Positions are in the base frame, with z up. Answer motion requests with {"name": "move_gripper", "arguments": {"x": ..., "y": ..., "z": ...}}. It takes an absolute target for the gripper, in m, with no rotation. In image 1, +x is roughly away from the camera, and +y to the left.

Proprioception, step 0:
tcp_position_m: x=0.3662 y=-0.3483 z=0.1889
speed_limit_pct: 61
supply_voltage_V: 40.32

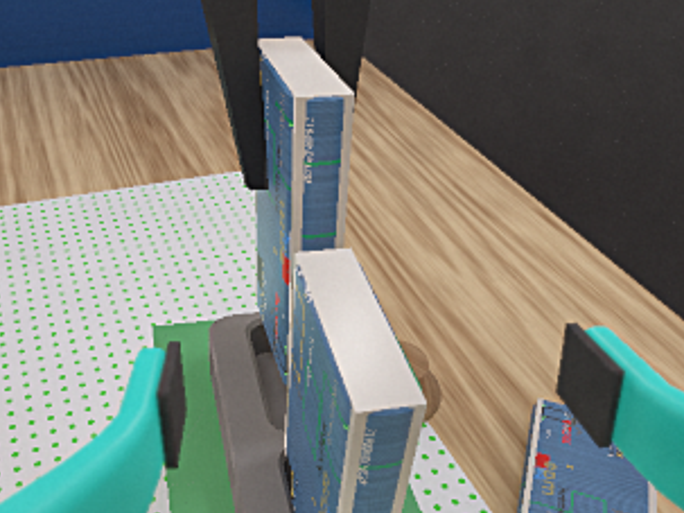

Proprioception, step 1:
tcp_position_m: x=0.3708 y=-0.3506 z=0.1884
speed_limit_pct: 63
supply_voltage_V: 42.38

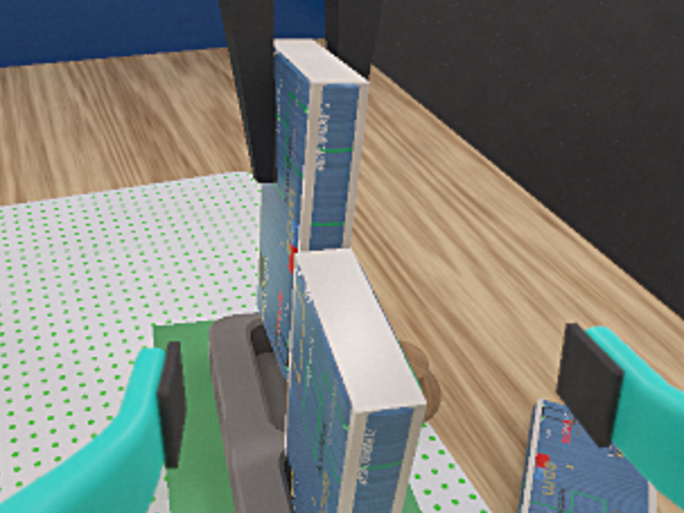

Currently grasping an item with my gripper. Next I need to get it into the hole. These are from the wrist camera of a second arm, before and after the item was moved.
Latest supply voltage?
42.38 V
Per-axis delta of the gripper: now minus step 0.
x=0.0046 y=-0.0023 z=-0.0005
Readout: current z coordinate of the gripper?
0.1884
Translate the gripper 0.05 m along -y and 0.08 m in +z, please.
{"name": "move_gripper", "arguments": {"x": 0.3708, "y": -0.4006, "z": 0.2684}}
